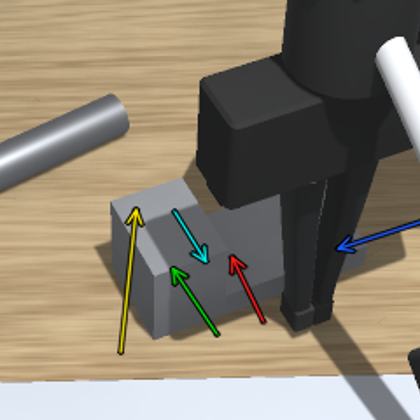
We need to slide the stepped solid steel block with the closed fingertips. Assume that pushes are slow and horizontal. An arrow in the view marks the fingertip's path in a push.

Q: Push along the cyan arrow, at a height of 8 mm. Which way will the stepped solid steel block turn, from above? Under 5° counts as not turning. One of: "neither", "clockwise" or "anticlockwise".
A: neither

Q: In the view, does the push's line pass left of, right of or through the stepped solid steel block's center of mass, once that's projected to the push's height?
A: Through it

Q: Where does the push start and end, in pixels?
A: From (174, 211) to (205, 261)
